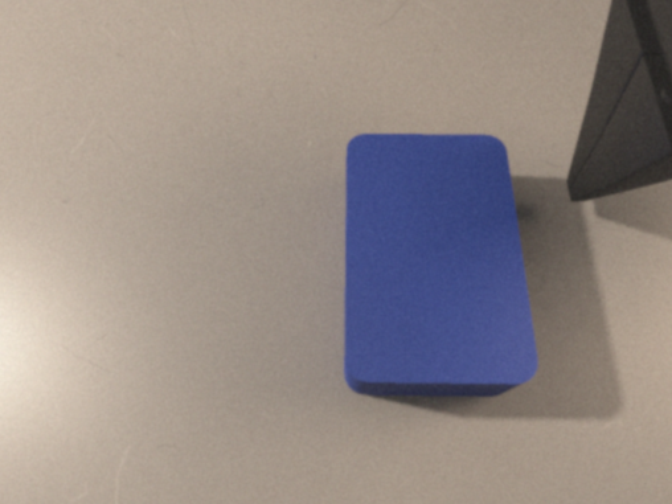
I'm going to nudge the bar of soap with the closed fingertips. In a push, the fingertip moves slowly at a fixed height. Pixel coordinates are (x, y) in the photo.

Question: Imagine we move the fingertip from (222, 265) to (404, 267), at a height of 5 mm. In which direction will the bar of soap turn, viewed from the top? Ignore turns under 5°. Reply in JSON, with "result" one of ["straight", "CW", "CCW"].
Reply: {"result": "straight"}

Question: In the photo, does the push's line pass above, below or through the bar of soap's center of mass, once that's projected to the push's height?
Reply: Through it

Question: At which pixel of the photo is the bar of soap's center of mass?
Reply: (426, 260)

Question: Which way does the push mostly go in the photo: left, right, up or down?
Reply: right
